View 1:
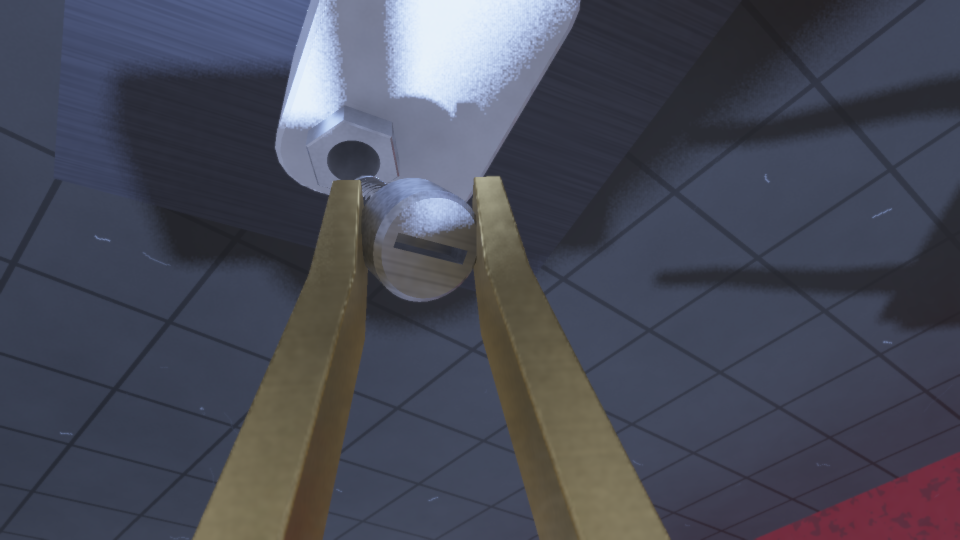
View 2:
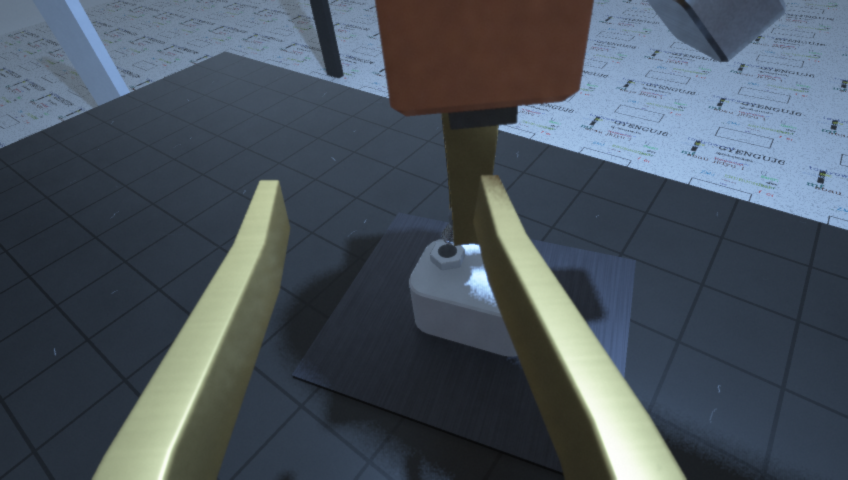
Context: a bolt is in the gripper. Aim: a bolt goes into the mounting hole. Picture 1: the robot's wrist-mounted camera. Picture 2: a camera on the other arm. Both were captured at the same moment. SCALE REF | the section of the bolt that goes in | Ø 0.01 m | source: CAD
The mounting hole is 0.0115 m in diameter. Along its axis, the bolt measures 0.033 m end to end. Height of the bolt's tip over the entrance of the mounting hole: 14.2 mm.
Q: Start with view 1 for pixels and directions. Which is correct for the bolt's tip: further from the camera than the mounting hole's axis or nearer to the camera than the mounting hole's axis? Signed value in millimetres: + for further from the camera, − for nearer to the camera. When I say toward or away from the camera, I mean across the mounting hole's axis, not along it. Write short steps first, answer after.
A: View 1: leading end at (365, 198), mounting hole at (353, 162)
View 2: leading end at (449, 236), mounting hole at (447, 250)
Let g be the gap along the axis, d the offset away from view 1's camera, and s the offset to the right in view 1
s ≈ 2.8 mm
In view 1 it looks 7.0 mm out along the axis: 0.6 g + 0.8 d - 0.01 s = 7.0
In view 2 it looks 1.5 mm across the axis (right is positive): -0.99 d - 0.11 s = 1.5
Solving: g = 14.1 mm, d = -1.8 mm
Final answer: -1.8
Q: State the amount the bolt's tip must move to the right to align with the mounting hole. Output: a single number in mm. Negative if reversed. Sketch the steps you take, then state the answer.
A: Leading end at (365, 198), mounting hole at (353, 162)
Gap along the axis ≈ 14.2 mm
Pushed straight in, it lands at (367, 156)
Its miss has a component of 13.3 px to the right
Scale that way ≈ 4.69 px/mm
Offset = 13.3 / 4.69 = 2.8 mm
Final answer: -2.8
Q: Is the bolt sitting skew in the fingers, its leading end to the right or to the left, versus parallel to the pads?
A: Left
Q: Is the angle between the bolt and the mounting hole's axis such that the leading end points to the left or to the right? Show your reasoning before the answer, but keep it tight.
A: Leading end at (365, 198)
30 mm back along its center line: (423, 243)
If it were straight, that would be at (359, 311)
The difference has a component of 57.7 px to the right
At about 6.0 px/mm, that's 57.7 / 6.0 = 9.6 mm
Its rear end leans asin(9.6 / 30) = 19° that way, so its leading end points to the left
Final answer: Left
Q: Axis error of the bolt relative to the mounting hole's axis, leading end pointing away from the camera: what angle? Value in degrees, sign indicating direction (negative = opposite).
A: 26
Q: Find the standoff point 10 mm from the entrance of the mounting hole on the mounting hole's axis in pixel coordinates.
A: (351, 191)
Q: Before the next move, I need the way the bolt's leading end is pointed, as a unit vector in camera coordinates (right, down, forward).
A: [-0.46, -0.33, 0.82]
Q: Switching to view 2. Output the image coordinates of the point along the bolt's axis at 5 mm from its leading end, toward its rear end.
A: (452, 233)
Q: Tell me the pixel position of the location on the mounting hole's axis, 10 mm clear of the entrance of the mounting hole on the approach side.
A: (446, 238)
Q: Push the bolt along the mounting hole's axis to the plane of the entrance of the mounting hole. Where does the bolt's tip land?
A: (450, 254)
